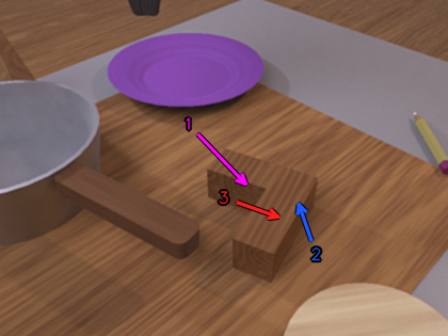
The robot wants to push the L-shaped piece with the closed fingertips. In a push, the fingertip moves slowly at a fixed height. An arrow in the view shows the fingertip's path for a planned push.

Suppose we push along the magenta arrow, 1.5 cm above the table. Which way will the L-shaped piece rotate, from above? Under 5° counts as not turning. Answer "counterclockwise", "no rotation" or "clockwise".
no rotation
